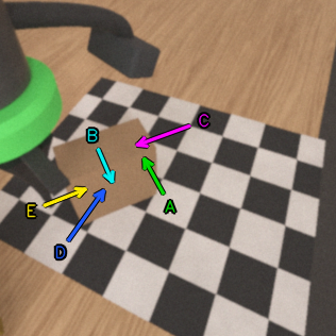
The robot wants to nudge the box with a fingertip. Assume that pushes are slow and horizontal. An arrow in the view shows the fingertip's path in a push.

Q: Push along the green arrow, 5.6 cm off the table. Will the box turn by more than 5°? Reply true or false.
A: true
